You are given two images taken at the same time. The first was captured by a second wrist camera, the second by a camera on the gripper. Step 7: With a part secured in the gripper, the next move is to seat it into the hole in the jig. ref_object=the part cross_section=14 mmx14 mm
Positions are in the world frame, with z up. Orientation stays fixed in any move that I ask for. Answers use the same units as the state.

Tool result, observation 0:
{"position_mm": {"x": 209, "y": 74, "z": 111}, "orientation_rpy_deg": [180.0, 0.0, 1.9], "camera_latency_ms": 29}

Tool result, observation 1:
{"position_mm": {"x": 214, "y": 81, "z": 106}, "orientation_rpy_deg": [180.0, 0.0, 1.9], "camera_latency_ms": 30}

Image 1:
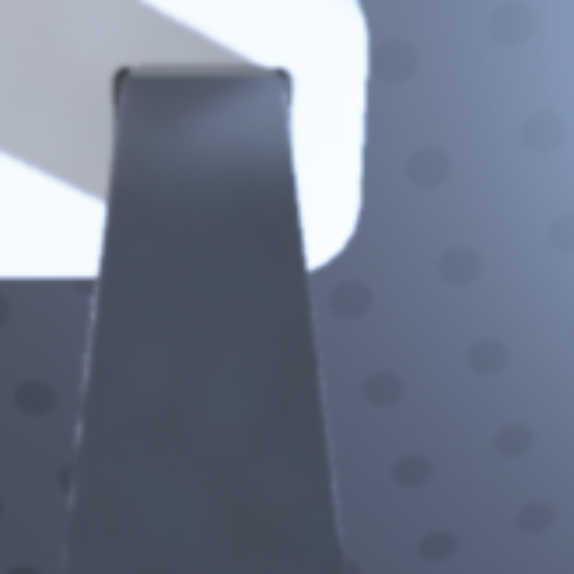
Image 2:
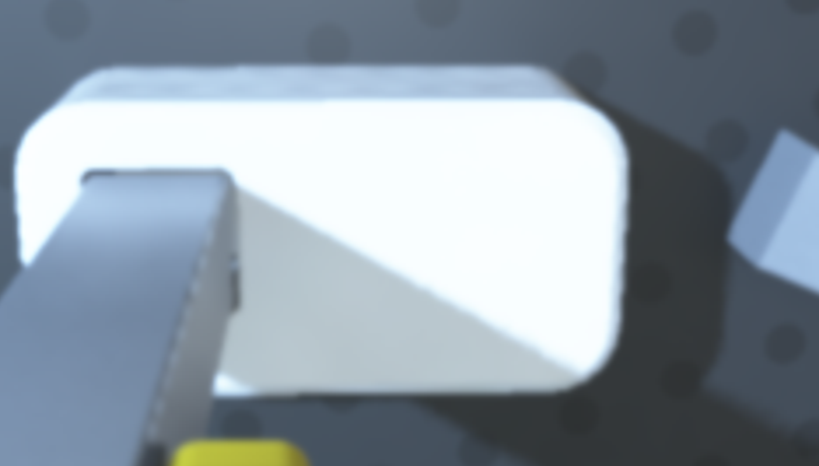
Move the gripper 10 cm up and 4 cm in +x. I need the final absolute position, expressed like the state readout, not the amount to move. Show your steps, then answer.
Now at {"x": 214, "y": 81, "z": 106}
Move by {"x": 40, "y": 0, "z": 100}
x: 214 + 40 = 254
y: 81 + 0 = 81
z: 106 + 100 = 206
=> {"x": 254, "y": 81, "z": 206}
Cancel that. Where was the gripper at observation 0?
{"x": 209, "y": 74, "z": 111}
